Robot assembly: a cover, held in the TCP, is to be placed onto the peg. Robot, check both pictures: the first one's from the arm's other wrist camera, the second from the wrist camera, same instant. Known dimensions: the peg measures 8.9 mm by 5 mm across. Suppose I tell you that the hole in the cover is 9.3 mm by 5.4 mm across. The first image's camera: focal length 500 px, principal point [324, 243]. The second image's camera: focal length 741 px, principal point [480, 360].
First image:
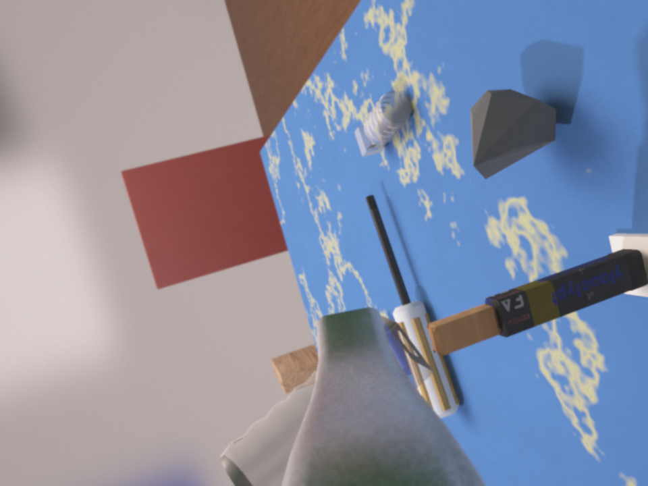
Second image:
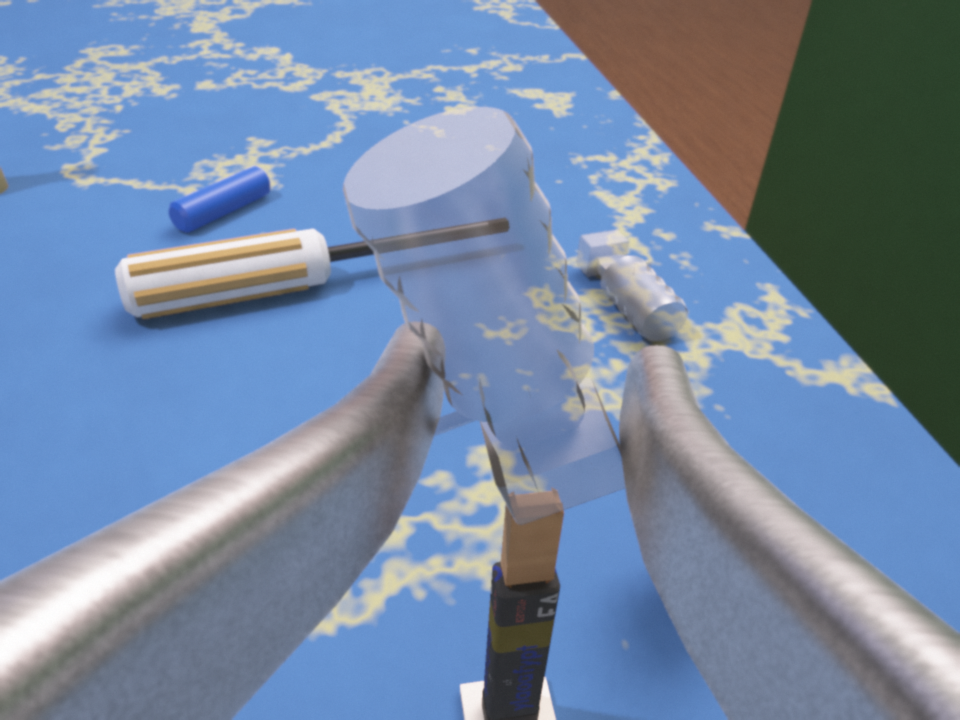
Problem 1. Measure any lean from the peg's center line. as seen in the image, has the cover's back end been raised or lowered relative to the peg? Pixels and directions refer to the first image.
it's been lowered.

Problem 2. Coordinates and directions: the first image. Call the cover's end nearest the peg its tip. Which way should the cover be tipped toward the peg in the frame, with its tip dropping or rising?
dropping

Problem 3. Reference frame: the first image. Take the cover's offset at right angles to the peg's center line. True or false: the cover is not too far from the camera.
True

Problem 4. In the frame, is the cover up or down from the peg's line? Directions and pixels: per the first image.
It's up from the line in the frame.
